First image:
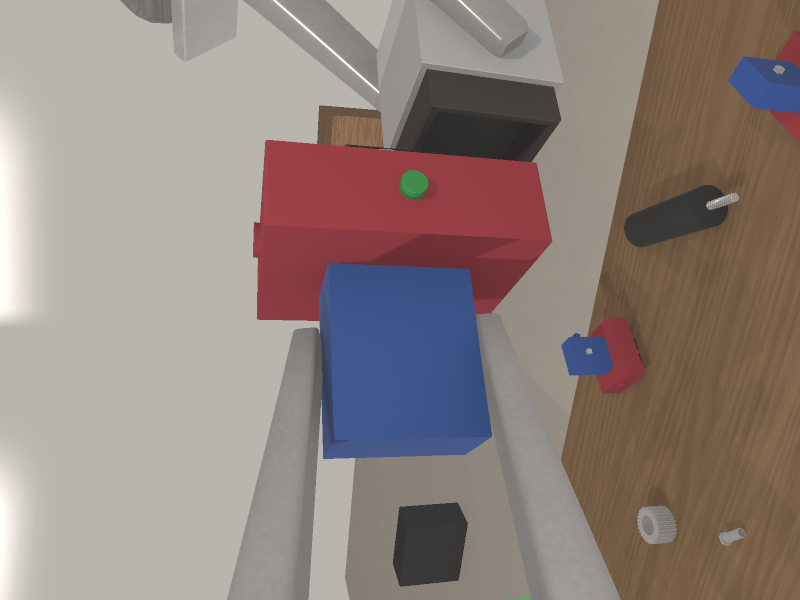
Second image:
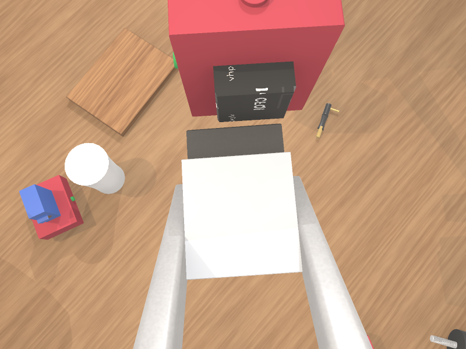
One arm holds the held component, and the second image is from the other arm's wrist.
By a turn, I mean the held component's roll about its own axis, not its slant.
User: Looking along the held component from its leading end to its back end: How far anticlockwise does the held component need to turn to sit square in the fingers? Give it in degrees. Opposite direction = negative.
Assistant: -14.6

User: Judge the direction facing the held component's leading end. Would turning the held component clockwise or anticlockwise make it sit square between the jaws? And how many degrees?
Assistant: 14.6° clockwise

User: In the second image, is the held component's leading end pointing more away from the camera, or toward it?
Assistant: Toward

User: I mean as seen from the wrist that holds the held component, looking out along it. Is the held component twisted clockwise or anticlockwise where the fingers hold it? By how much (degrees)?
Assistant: 14.6° clockwise
